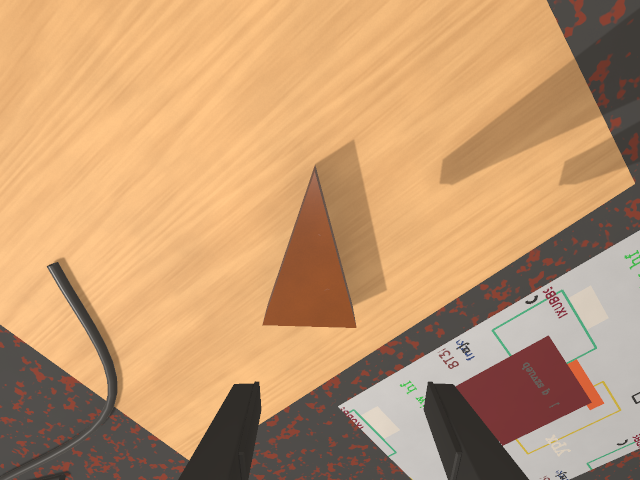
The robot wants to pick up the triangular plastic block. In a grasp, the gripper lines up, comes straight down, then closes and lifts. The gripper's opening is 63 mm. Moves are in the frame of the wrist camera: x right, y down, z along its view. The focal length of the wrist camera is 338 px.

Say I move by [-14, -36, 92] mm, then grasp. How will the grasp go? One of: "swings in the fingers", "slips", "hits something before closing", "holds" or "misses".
holds

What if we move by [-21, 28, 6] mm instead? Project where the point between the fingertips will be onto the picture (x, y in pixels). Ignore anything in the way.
[290, 458]
